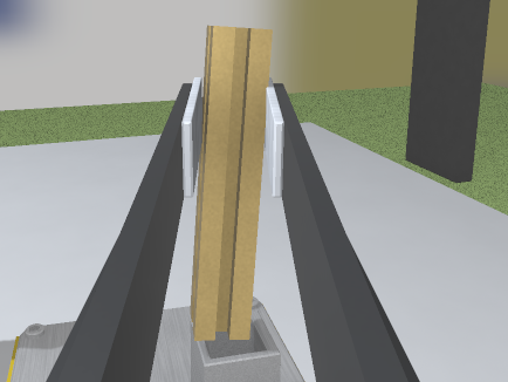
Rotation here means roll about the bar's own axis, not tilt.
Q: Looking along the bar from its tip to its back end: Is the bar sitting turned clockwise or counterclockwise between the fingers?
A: clockwise
